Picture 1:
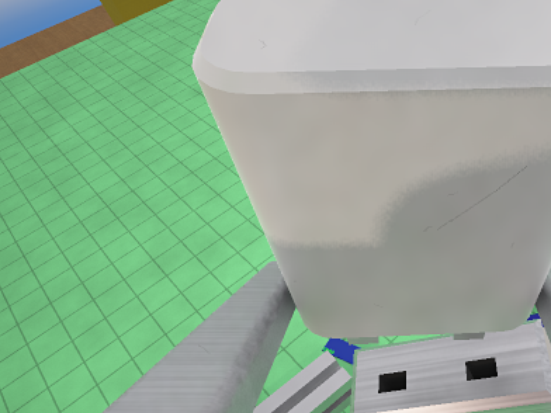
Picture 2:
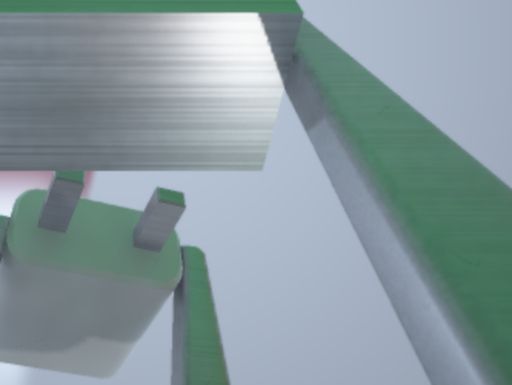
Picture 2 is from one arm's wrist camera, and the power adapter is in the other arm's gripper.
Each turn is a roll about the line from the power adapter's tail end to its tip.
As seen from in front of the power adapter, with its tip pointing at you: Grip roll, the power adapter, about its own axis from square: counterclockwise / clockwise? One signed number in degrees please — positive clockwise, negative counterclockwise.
3
